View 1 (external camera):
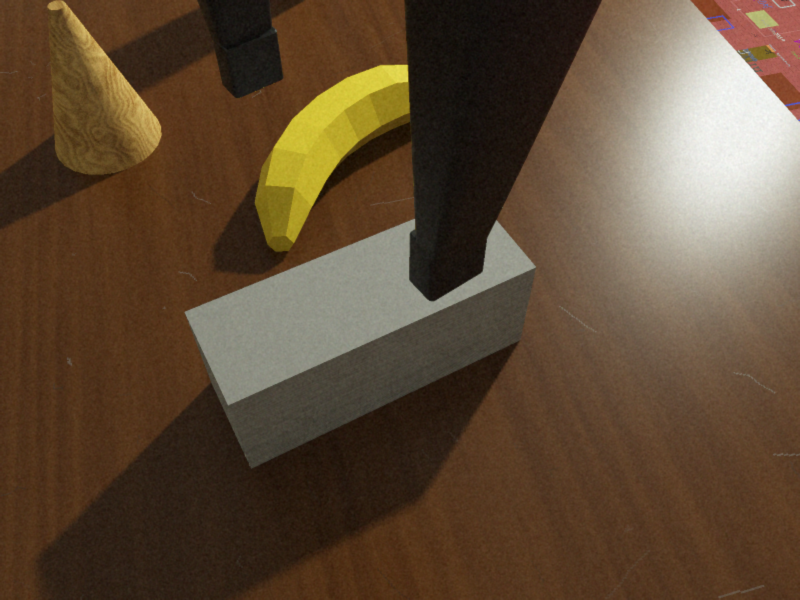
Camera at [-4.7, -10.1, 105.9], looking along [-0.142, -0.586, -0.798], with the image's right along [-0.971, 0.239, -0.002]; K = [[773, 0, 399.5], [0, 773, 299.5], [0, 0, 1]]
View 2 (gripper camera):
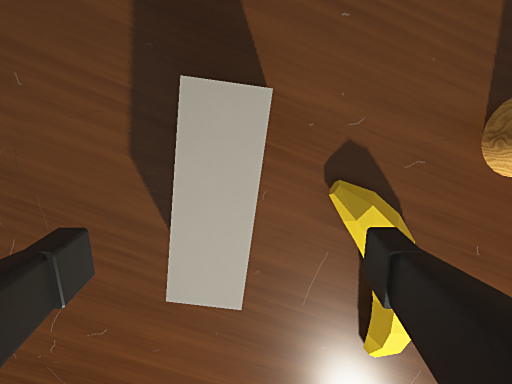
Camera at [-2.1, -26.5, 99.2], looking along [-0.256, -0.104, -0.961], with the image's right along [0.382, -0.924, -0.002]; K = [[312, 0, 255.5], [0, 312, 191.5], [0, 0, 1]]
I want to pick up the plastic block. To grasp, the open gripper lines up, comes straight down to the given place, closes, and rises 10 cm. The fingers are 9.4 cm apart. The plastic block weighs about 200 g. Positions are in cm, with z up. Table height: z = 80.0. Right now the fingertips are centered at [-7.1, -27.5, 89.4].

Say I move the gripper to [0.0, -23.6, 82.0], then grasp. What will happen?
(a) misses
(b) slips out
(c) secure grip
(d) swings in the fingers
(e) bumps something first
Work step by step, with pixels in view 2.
Open fingertips: [125, 39] and [310, 38]
Their height above the table: 2.0 cm
Way in: clear.
Between the pads: nothing. They close 1.1 cm to the side of it.
Answer: a

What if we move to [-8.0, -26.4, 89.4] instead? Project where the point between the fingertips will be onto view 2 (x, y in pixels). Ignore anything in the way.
[187, 261]

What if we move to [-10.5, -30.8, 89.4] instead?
[274, 355]

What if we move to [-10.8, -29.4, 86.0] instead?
[242, 296]
